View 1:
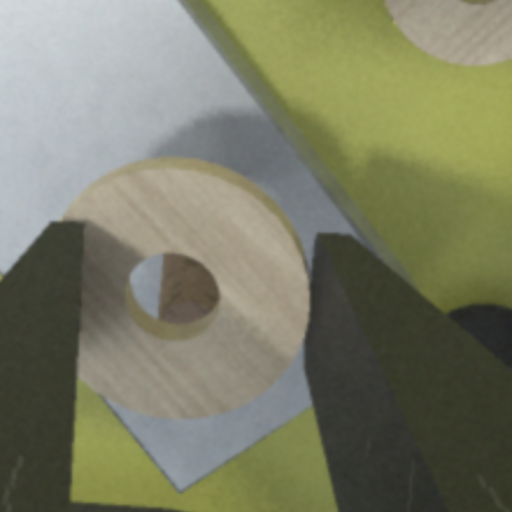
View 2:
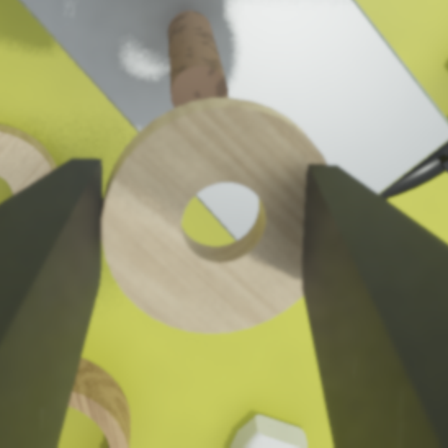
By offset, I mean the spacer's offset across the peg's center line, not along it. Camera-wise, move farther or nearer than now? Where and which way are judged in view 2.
Nearer
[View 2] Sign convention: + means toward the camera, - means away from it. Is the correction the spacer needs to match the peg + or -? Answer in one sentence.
The correction is +.
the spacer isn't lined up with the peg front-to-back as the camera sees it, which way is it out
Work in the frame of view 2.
back, away from the camera
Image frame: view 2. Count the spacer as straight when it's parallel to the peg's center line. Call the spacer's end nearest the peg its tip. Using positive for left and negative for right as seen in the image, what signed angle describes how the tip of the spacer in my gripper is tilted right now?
5°
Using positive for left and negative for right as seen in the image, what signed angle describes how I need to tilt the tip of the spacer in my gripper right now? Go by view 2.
-5°
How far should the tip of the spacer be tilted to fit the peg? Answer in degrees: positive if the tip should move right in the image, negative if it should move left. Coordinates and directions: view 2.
+5°
